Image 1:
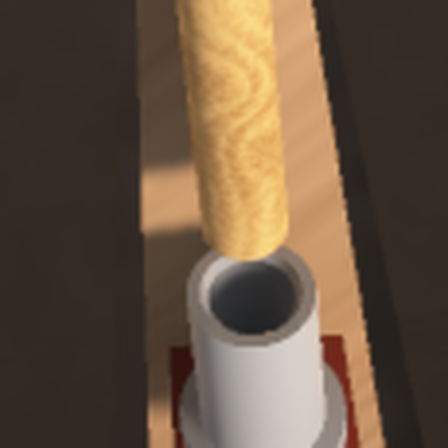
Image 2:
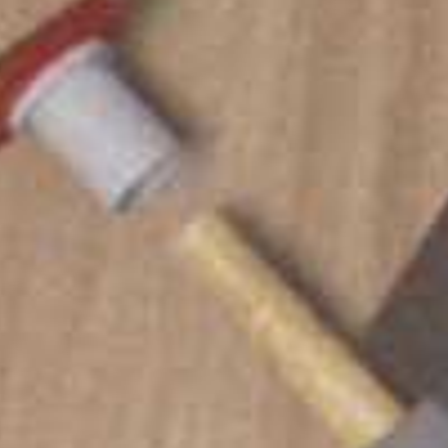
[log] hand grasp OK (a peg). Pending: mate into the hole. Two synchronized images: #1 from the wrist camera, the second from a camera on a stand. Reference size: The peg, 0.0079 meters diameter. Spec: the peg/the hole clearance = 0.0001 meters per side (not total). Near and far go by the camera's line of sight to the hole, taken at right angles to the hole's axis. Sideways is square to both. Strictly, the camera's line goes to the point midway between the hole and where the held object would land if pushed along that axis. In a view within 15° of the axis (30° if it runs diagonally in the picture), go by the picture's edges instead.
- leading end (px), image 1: (244, 224)
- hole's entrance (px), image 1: (251, 290)
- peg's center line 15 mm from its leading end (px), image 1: (232, 97)
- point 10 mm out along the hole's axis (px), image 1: (243, 210)
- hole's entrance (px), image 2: (149, 182)
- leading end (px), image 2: (193, 230)
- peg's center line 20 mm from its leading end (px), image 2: (303, 348)
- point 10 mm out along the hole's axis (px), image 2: (203, 240)
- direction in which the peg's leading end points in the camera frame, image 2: [-0.60, -0.74, 0.31]
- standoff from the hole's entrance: 8 mm
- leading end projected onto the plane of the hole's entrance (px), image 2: (149, 181)
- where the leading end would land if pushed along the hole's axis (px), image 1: (251, 290)
